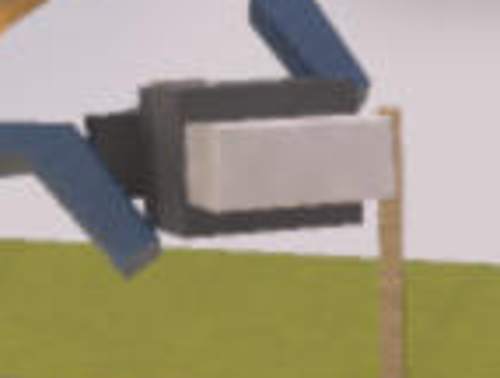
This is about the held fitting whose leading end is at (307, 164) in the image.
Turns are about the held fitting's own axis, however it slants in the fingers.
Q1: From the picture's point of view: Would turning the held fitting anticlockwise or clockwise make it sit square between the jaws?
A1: anticlockwise
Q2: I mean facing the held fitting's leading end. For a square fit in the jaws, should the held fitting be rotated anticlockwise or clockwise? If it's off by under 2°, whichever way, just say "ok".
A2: anticlockwise
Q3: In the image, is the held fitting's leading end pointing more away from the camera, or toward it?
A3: toward
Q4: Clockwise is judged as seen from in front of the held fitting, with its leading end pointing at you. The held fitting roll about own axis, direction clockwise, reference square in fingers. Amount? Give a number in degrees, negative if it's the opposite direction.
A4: 32
